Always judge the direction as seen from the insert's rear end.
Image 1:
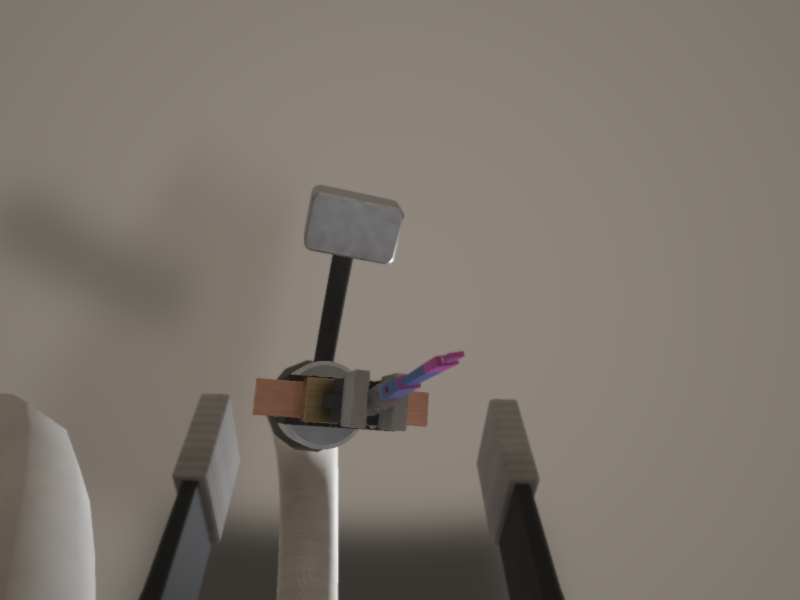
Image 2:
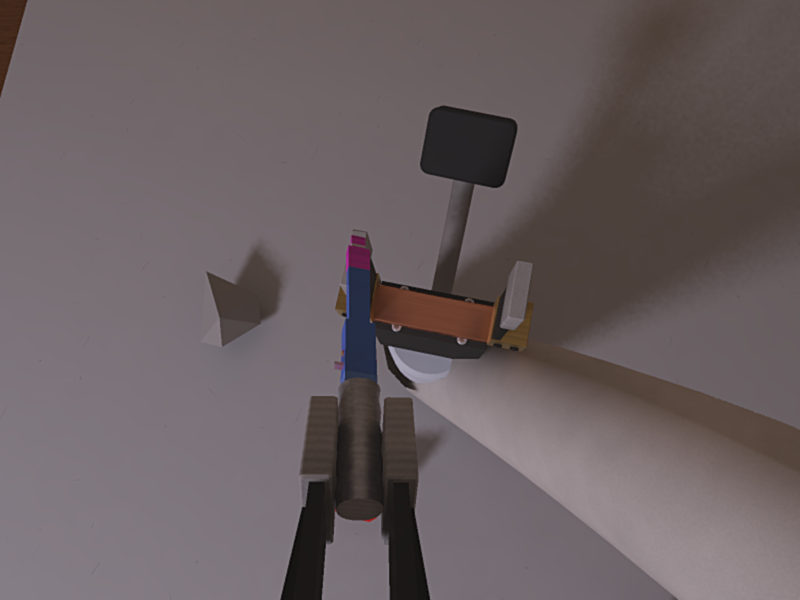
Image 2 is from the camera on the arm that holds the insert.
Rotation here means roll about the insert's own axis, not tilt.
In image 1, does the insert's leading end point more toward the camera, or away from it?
toward
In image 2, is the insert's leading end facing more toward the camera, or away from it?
away
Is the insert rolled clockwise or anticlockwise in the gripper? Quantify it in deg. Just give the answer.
clockwise, 13 degrees
